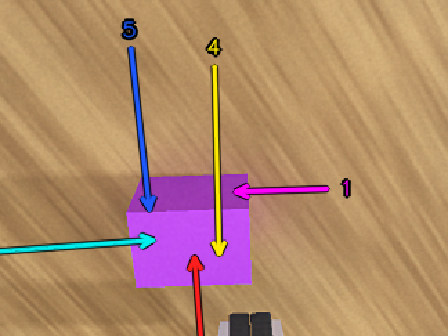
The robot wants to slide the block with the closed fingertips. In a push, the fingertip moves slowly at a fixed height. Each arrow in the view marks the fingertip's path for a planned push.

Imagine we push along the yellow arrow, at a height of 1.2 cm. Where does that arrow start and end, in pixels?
From [214, 66] to [219, 253]

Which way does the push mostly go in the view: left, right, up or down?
down

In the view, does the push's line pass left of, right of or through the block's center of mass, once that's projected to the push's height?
Right of it

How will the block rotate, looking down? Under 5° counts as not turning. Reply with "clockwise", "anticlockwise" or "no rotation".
clockwise
